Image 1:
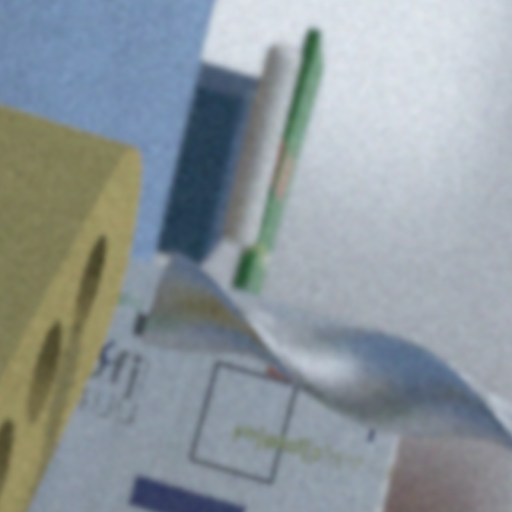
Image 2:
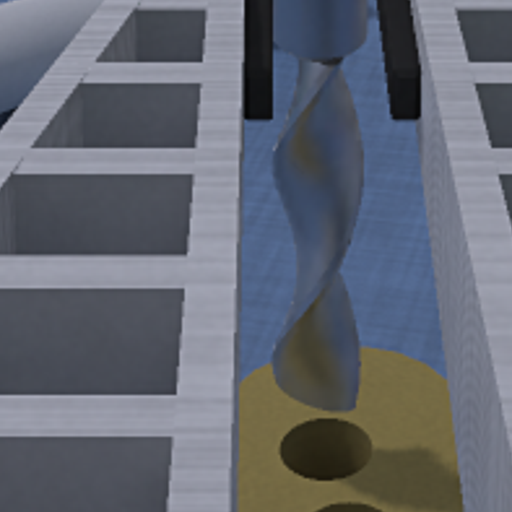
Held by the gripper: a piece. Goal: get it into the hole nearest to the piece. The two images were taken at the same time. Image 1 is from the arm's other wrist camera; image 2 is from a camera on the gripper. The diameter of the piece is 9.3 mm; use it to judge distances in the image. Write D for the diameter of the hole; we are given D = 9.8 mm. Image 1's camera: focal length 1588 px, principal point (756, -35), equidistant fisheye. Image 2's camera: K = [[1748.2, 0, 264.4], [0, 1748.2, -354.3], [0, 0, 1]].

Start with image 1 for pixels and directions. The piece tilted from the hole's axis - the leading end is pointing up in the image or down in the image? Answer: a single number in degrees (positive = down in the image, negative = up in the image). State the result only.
-4
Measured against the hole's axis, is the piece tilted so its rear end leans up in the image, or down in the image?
Down
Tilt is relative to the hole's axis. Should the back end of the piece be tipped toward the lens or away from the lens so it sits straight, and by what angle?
Away from the lens, 2°
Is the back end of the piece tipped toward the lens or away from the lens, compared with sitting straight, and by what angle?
Toward the lens, 2°
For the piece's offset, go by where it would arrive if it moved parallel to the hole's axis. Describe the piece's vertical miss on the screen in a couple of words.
Too far up
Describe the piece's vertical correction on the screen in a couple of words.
Move it down
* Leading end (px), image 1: (158, 297)
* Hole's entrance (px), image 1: (90, 283)
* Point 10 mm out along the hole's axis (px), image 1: (188, 314)
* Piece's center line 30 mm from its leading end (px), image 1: (456, 407)
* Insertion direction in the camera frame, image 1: [-0.95, -0.28, -0.16]
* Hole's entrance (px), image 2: (326, 448)
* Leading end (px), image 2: (315, 392)
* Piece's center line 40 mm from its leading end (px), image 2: (318, 52)
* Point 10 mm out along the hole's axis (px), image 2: (322, 365)
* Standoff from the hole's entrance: 6.8 mm
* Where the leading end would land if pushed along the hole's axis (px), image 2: (318, 449)
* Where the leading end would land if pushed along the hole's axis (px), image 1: (91, 276)
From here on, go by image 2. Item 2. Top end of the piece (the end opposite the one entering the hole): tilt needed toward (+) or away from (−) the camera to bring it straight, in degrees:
-4°
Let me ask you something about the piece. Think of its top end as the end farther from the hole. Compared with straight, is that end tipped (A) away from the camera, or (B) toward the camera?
B
